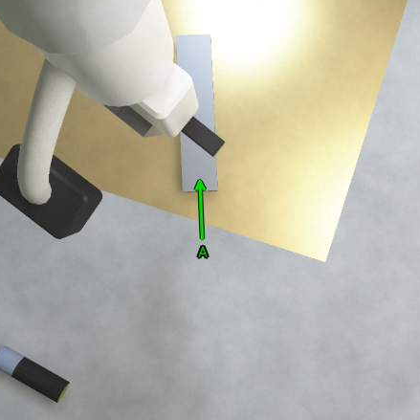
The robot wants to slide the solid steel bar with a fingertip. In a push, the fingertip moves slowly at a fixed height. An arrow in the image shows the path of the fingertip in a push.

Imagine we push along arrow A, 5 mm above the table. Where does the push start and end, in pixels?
From (202, 238) to (199, 181)

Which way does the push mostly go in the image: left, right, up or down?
up

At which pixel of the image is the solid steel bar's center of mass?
(197, 113)

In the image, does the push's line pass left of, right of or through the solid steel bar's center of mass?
Through it

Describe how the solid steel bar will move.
It slides along with almost no turn.
